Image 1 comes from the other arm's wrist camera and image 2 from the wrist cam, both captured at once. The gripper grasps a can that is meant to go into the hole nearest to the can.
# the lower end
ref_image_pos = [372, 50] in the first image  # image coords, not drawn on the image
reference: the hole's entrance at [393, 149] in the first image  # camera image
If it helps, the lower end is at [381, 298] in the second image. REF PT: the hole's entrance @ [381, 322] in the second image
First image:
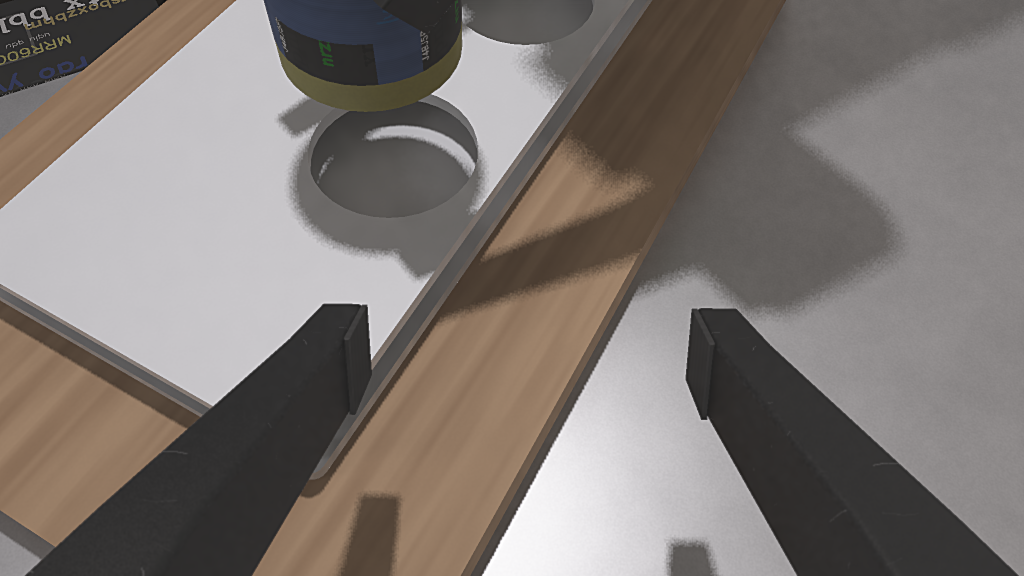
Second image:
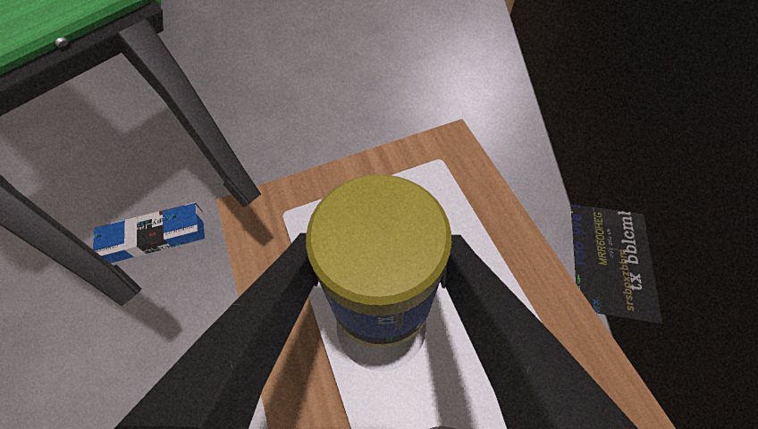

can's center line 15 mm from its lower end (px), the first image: [365, 4]
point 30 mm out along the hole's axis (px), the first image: [383, 77]
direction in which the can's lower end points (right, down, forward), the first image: [-0.04, 0.53, 0.85]
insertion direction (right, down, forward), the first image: [-0.03, 0.53, 0.85]
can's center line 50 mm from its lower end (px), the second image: [379, 257]
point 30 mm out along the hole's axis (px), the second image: [380, 308]
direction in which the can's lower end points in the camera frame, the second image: [0.03, 0.48, 0.88]
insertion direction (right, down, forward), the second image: [0.03, 0.48, 0.88]
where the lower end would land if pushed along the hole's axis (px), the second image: [381, 319]
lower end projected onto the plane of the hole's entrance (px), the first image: [387, 151]

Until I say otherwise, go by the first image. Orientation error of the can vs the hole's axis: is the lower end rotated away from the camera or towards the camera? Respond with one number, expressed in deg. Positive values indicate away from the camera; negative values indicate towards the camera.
0

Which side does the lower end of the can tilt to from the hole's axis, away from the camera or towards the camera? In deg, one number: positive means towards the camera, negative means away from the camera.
0
